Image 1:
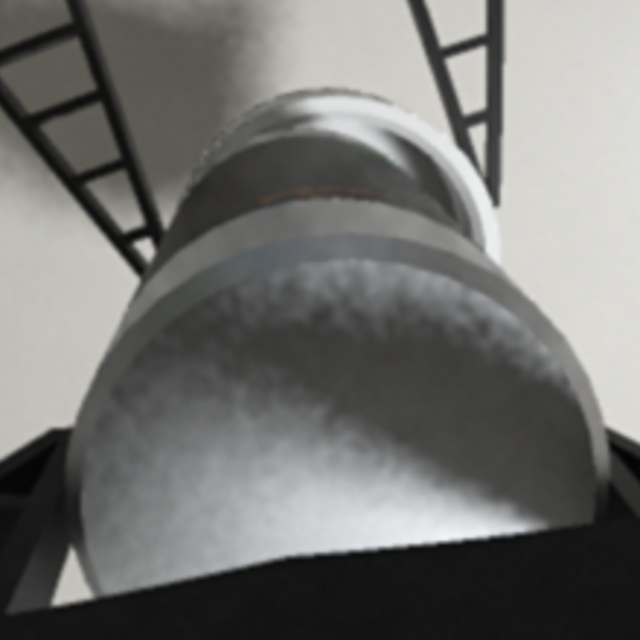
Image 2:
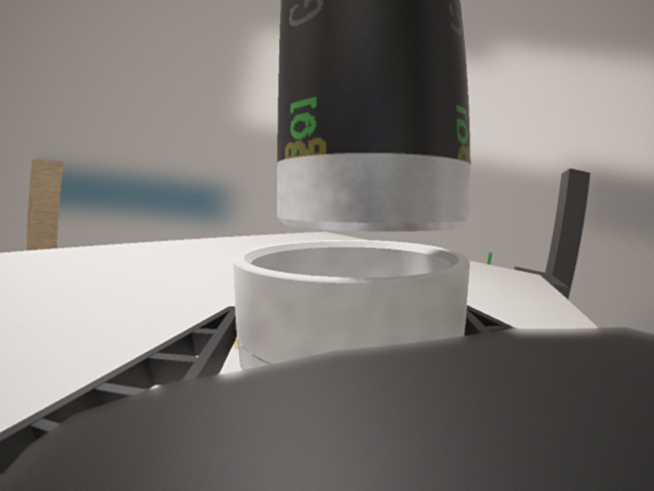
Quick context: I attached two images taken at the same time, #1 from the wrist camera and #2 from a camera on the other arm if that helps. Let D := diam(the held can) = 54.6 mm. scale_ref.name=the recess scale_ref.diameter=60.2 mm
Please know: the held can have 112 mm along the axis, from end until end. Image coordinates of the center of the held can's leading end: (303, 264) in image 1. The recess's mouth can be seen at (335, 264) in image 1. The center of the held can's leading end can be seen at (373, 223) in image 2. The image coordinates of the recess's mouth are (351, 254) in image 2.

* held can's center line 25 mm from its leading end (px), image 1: (308, 294)
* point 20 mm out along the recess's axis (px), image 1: (342, 287)
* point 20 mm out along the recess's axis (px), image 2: (351, 187)
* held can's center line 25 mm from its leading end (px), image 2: (373, 136)
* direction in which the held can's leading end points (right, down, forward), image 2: [0.00, 0.99, 0.13]
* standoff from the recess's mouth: 10 mm
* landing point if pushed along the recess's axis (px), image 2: (373, 256)
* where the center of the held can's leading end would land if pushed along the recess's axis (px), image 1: (301, 253)
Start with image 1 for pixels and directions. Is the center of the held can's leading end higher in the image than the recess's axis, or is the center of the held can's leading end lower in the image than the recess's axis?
higher
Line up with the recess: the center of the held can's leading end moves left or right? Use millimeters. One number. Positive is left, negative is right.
-7
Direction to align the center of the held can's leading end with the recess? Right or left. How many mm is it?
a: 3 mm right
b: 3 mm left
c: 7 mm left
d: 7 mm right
d
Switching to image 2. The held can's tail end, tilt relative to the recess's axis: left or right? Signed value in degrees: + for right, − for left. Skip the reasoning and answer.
0
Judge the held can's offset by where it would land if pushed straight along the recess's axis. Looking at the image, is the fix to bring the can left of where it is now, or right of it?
The fix is to bring it left.
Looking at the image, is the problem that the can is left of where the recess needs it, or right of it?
It's right of it.
